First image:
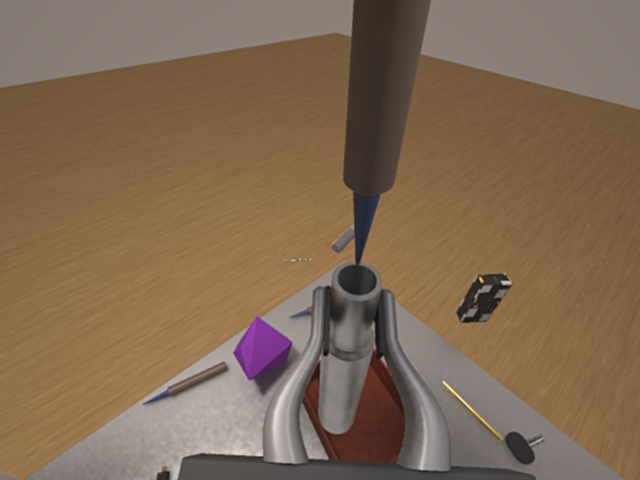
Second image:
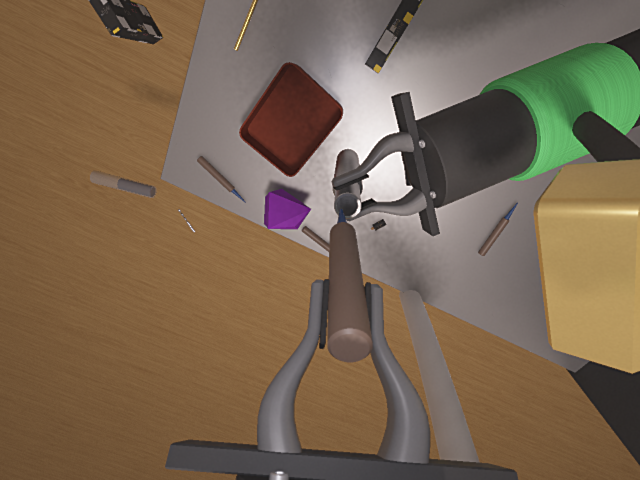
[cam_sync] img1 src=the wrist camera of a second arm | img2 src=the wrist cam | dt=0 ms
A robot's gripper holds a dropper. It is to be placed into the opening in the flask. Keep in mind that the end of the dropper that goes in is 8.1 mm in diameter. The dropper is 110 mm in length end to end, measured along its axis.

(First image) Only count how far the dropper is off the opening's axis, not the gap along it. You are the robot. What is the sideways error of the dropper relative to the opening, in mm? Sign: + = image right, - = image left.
-0.6 mm

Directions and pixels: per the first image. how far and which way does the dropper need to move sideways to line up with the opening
0.6 mm right

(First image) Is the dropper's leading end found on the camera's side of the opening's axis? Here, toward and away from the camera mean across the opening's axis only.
no

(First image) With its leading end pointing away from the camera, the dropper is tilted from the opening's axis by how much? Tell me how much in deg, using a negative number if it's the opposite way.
+2

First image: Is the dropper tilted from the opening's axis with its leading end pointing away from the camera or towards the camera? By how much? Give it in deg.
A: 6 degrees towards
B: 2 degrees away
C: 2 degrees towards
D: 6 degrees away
B
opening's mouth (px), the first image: (357, 279)
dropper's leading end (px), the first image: (357, 262)
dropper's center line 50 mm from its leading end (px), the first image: (376, 114)
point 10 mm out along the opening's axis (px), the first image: (360, 258)
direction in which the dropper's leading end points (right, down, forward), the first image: [0.00, 0.70, 0.71]
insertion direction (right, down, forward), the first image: [-0.02, 0.73, 0.69]
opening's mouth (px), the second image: (347, 206)
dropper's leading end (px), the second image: (341, 210)
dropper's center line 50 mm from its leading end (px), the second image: (343, 249)
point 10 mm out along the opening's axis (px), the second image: (347, 212)
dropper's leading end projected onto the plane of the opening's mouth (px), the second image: (341, 207)
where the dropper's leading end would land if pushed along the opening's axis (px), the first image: (356, 270)

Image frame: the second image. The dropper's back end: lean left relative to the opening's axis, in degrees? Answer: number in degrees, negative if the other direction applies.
-2

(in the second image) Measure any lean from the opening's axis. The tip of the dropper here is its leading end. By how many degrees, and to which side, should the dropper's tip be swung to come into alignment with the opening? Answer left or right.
2 degrees, right
